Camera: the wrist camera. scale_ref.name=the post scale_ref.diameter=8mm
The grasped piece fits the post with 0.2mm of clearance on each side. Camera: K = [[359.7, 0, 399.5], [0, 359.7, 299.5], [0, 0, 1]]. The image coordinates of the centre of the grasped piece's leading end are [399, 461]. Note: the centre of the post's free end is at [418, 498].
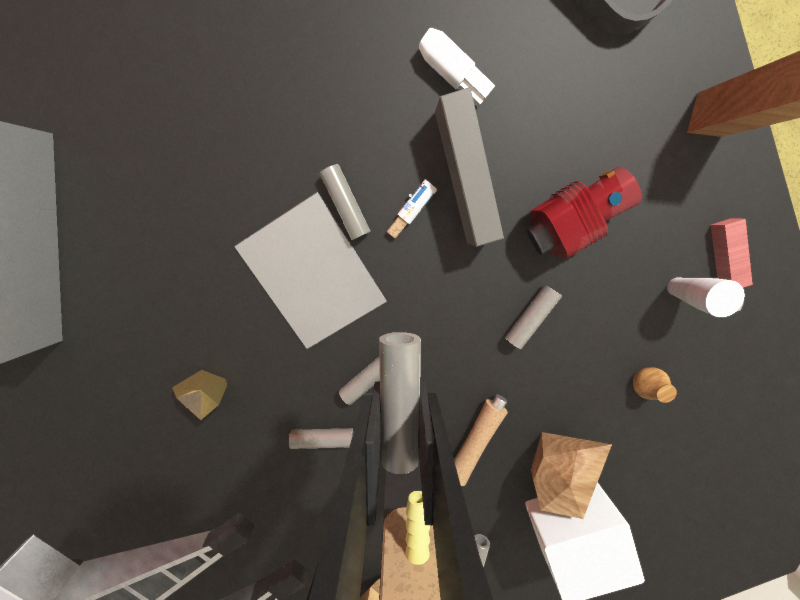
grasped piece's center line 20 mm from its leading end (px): [399, 405]
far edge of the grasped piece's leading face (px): [400, 449]
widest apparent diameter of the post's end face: 19 px
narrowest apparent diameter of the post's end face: 15 px
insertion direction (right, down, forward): [0.00, 0.97, 0.23]
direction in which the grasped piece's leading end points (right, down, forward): [0.00, 0.97, 0.23]
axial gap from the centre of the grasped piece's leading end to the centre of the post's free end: 12 mm
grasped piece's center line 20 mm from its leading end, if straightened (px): [399, 405]
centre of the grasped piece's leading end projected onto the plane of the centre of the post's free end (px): [399, 492]
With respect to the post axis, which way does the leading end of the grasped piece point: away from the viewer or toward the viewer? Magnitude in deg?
0°
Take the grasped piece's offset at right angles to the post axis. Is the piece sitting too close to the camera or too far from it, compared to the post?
Too far
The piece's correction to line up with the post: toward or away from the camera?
Toward
